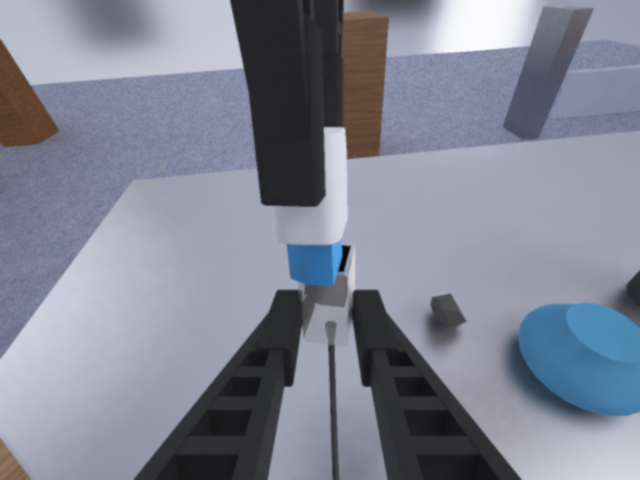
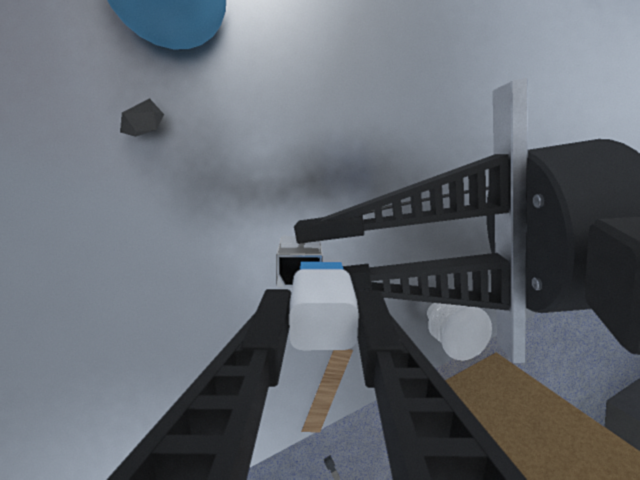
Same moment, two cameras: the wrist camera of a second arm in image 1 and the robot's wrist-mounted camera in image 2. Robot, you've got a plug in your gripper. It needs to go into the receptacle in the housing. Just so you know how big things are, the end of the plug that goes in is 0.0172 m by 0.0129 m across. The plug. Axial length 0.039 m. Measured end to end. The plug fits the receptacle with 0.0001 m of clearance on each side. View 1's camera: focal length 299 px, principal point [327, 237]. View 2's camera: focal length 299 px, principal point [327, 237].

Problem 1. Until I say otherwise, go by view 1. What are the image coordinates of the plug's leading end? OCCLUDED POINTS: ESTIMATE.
[316, 269]
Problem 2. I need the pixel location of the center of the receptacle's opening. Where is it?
[328, 256]
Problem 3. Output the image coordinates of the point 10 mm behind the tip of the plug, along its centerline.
[314, 239]
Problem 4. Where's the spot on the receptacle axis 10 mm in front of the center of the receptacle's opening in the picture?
[327, 228]
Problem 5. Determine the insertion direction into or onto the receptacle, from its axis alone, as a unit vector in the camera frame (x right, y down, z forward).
[0.03, 0.90, 0.44]
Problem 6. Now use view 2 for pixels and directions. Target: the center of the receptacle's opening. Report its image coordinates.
[299, 271]
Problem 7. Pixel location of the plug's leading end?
[321, 275]
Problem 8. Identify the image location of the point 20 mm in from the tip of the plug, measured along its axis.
[322, 297]
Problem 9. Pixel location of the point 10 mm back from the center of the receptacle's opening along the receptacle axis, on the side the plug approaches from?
[298, 280]
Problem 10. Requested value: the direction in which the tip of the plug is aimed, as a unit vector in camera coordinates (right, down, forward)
[-0.04, -0.29, 0.96]
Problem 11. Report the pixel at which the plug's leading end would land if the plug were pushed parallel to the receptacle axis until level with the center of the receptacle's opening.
[321, 274]
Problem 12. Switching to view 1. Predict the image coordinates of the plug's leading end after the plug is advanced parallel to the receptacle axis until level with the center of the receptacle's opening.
[316, 271]
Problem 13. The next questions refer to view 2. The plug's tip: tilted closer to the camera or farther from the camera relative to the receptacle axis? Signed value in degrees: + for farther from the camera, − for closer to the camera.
-1
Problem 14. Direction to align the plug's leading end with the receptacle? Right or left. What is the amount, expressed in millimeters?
9.4 mm left
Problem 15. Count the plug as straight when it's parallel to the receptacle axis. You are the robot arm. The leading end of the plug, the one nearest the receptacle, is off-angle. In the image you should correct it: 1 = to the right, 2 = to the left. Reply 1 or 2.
2
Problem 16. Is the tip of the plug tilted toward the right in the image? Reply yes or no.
yes
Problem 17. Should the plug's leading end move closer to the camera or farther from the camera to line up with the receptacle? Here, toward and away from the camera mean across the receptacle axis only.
Closer
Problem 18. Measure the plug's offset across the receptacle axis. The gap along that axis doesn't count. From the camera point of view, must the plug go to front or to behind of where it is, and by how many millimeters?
To front, 2.1 mm
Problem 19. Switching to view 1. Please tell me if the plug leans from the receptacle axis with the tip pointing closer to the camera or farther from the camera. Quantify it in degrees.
2 deg closer
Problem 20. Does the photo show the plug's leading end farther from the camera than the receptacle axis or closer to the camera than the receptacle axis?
Closer
